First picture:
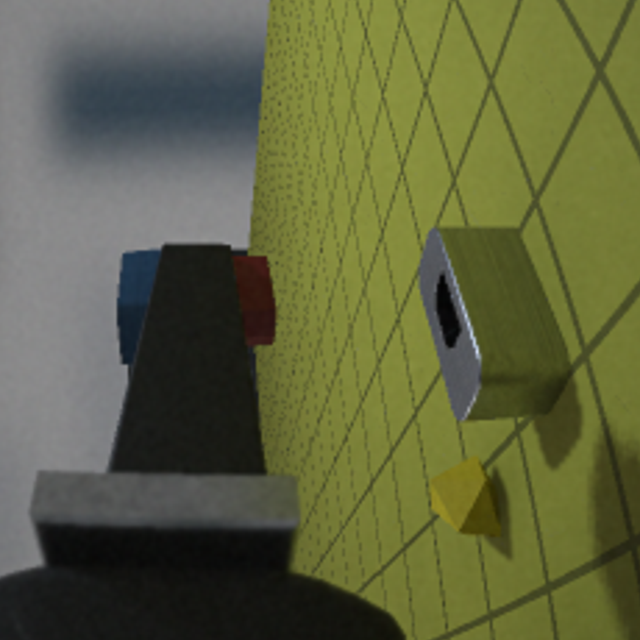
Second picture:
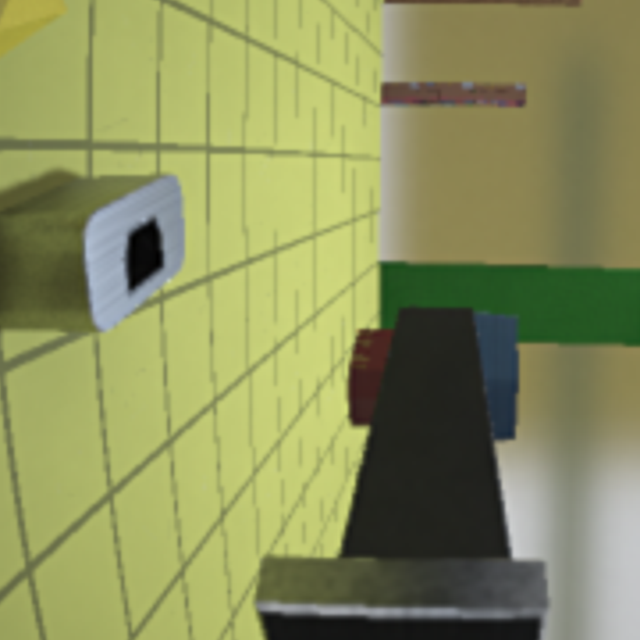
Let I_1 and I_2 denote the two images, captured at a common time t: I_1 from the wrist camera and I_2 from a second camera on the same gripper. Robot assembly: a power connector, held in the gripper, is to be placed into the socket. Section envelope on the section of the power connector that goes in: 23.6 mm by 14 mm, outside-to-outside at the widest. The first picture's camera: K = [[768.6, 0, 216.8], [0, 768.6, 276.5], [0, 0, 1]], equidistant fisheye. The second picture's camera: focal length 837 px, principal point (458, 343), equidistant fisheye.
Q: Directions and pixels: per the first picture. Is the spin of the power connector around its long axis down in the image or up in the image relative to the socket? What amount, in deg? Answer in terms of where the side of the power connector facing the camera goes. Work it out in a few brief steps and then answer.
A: Across its leading end, its midline runs from (269, 325) to (271, 281)
Matched to the socket, that would run from (269, 320) to (272, 285)
So it's rolled about 13° up in the image
=> 13 degrees up
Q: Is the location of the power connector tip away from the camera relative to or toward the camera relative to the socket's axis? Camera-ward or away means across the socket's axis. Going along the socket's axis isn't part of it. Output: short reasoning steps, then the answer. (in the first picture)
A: The first picture: leading end at (270, 303), socket at (446, 313)
The second picture: leading end at (355, 372), socket at (144, 252)
Let g be the gap along the axis, d the offset away from the first picture's camera, and s the offset downward in the first picture
s ≈ -4.2 mm
In the first picture it looks 44.5 mm out along the axis: 0.94 g + 0.33 d = 44.5
In the second picture it looks 27.7 mm across the axis (down is positive): -0.91 d - 0.42 s = 27.7
Solving: g = 57.3 mm, d = -28.5 mm
=> toward
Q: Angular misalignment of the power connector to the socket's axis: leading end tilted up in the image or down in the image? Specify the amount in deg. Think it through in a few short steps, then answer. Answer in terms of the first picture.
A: Leading end at (270, 303)
30 mm back along its center line: (153, 306)
If it were straight, that would be at (153, 306)
The difference has a component of 0.0 px up in the image
At about 3.92 px/mm, that's 0.0 / 3.92 = 0.0 mm
Its tail end leans asin(0.0 / 30) = 0° that way
=> 0 degrees
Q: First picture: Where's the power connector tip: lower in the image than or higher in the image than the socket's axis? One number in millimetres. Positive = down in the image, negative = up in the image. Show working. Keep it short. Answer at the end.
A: Leading end at (270, 303), socket at (446, 313)
Gap along the axis ≈ 57.2 mm
Pushed straight in, it lands at (480, 297)
Its miss has a component of 14.7 px up in the image
Scale that way ≈ 3.49 px/mm
Offset = 14.7 / 3.49 = 4.2 mm
=> -4.2
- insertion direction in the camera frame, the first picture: [1.00, -0.02, 0.04]
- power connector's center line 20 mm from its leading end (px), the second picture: (439, 374)
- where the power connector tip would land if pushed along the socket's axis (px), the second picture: (132, 364)
